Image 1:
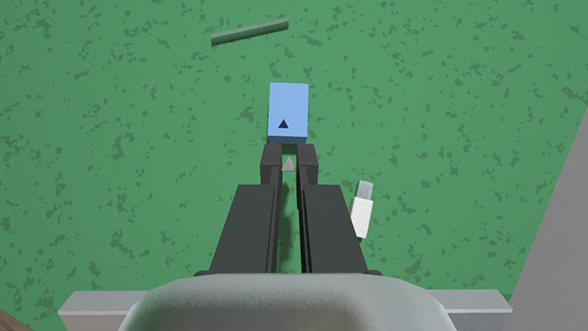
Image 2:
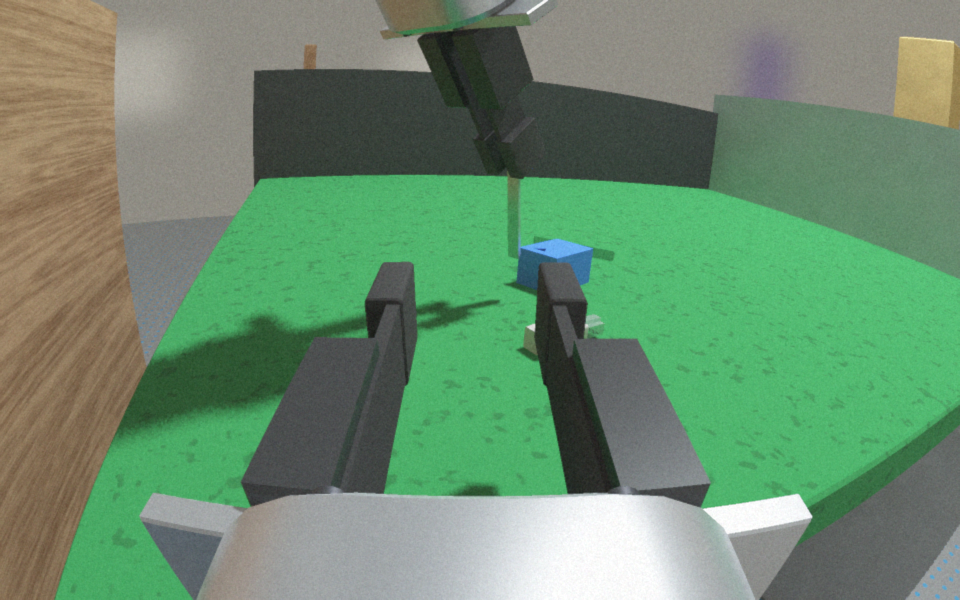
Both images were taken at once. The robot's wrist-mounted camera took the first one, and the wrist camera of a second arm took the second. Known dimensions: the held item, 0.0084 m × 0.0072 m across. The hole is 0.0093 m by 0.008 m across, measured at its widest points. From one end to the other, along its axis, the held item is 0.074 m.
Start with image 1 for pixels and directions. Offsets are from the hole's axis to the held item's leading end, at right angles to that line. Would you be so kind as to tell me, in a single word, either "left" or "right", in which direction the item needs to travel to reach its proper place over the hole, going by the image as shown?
left
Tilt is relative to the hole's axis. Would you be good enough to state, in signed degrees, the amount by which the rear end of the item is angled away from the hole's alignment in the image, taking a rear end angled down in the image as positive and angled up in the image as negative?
+8°
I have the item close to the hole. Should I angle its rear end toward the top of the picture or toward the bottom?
Top
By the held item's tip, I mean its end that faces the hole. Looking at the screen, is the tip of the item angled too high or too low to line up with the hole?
Too high
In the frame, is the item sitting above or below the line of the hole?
Below
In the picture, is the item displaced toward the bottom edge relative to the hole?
Yes
